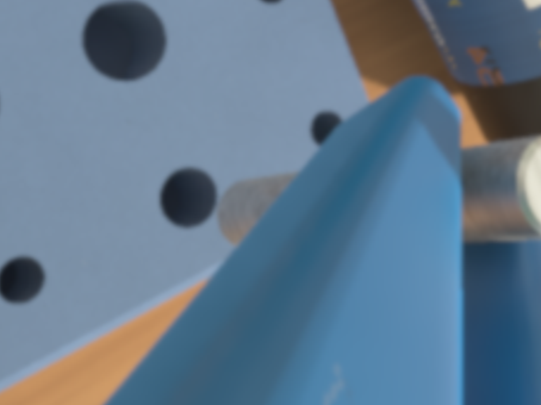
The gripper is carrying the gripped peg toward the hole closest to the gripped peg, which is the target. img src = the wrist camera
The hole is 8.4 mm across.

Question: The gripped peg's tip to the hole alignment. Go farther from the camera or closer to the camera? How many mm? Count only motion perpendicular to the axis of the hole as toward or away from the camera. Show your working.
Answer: Tip at (247, 213), hole at (188, 197)
Gap along the axis ≈ 28.9 mm
Pushed straight in, it lands at (160, 216)
Its miss has a component of 28.4 px closer to the camera
Scale that way ≈ 7.02 px/mm
Offset = 28.4 / 7.02 = 4.0 mm
=> farther, 4.0 mm
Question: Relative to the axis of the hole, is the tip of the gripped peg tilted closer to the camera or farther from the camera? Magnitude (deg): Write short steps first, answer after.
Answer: If it were straight, the gripped peg would be seen about 24° from end-on
It's seen about 24° from end-on
Its back end leans 24 - 24 = 0°
=> 0°
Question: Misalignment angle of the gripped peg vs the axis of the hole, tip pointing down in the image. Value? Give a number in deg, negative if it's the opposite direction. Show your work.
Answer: Tip at (247, 213)
50 mm back along its center line: (507, 190)
If it were straight, that would be at (504, 204)
The difference has a component of 13.7 px up in the image
At about 12.61 px/mm, that's 13.7 / 12.61 = 1.1 mm
Its back end leans asin(1.1 / 50) = 1° that way, so its tip points down in the image
=> 1
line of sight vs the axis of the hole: 21°
